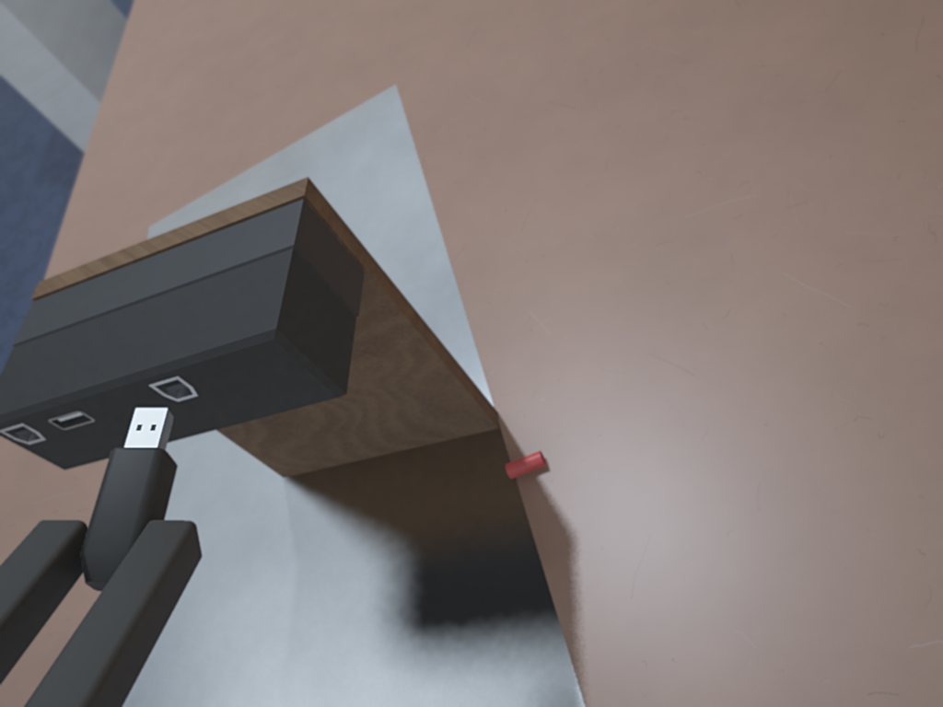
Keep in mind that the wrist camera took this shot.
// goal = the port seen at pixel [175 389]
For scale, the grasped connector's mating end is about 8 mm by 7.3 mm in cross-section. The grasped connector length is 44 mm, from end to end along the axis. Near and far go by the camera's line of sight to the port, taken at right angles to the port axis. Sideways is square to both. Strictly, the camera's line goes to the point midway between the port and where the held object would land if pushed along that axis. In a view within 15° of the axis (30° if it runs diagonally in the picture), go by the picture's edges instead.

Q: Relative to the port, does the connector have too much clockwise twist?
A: Yes.

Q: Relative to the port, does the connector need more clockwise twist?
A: No.

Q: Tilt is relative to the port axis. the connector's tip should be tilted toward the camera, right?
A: no

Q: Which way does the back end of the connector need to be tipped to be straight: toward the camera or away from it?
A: The back end needs to be tipped toward the camera.

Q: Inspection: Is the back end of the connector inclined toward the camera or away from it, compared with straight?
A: The back end is inclined 3° away from the camera.

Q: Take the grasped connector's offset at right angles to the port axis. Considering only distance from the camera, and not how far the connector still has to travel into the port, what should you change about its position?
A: Move it farther from the camera

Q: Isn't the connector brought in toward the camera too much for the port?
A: Yes

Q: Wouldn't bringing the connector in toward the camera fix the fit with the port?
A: No
